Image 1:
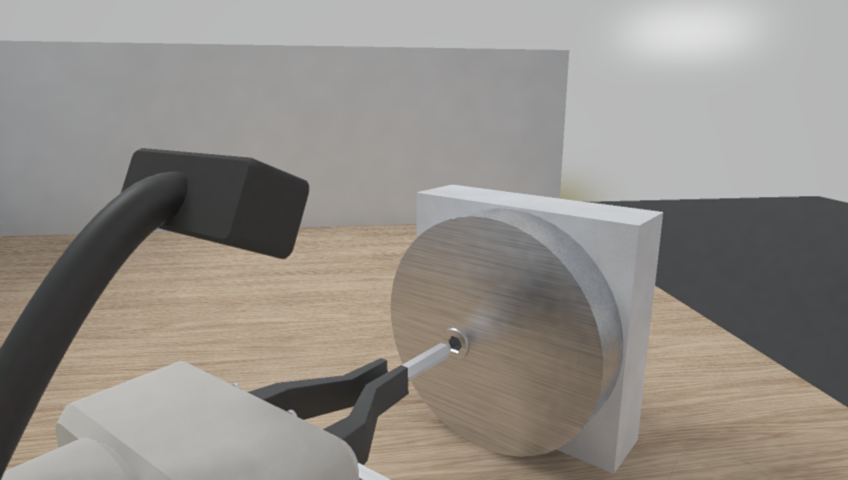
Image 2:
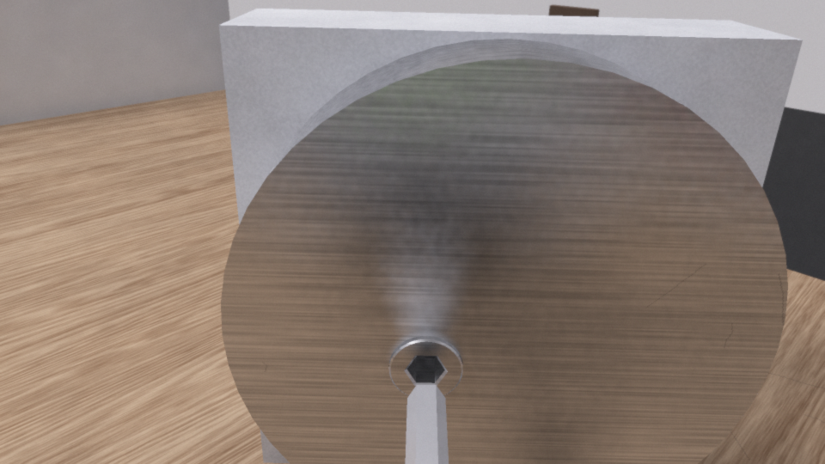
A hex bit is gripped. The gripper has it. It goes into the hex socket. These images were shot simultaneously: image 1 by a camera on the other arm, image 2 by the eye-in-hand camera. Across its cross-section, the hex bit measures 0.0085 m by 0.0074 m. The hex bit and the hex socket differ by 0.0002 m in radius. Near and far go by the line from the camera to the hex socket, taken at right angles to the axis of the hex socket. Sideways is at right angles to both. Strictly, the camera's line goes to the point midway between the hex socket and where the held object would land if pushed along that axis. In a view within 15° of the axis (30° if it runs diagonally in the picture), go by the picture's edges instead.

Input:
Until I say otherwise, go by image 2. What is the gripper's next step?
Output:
Turn the hex bit 2° clockwise, as seen from its back end. Then slide it straight in.
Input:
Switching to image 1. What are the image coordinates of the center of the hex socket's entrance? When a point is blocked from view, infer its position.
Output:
(454, 344)
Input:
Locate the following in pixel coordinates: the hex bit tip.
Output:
(444, 350)
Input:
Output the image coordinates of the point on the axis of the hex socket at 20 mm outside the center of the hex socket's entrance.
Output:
(431, 357)
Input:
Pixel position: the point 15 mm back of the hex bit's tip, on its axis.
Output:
(427, 360)
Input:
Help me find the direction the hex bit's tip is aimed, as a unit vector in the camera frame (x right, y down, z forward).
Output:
[0.62, -0.20, 0.76]
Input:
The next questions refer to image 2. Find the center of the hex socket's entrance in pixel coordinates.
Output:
(425, 371)
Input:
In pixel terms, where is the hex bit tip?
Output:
(426, 396)
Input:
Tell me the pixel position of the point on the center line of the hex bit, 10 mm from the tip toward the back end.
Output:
(426, 428)
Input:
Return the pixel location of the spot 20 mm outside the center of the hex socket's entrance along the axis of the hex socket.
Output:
(426, 431)
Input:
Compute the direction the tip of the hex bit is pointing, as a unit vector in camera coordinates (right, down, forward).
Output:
[0.01, -0.42, 0.91]
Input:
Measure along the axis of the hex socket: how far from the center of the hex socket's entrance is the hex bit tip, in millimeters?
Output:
8.9 mm
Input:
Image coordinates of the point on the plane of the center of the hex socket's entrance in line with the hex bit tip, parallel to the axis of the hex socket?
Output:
(426, 371)
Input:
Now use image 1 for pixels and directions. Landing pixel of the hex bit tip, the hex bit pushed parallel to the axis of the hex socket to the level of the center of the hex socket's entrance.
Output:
(454, 344)
